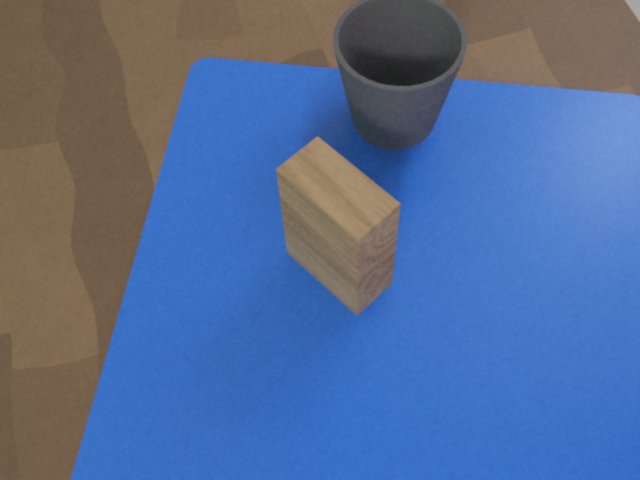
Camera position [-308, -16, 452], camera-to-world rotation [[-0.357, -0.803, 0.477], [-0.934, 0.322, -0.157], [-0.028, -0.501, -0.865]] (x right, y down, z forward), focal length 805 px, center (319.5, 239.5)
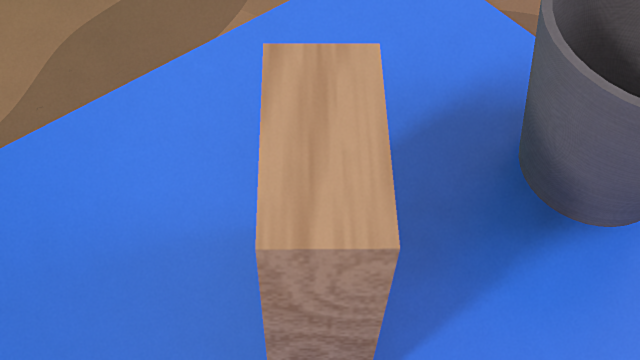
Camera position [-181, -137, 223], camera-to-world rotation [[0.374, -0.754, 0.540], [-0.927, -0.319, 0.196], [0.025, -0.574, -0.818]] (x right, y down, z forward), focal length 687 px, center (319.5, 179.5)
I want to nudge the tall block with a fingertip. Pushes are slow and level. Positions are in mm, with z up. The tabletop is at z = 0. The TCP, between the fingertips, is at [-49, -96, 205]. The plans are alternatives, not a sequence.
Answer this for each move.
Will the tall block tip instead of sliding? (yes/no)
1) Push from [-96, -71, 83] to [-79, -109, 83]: yes
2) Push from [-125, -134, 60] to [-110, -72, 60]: no
